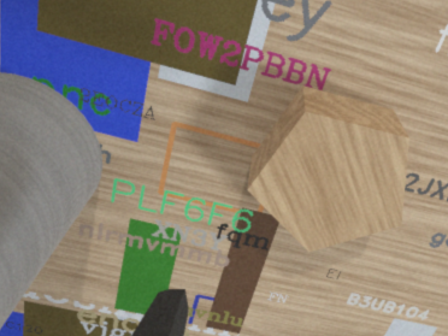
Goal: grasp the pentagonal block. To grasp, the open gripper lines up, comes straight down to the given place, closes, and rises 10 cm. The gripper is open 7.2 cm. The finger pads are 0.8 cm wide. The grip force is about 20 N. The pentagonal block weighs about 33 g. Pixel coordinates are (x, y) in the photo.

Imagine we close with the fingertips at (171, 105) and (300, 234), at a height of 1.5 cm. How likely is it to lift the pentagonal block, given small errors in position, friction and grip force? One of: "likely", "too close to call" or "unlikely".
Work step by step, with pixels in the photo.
Way in: a finger hits the pentagonal block at (305, 247).
Answer: unlikely
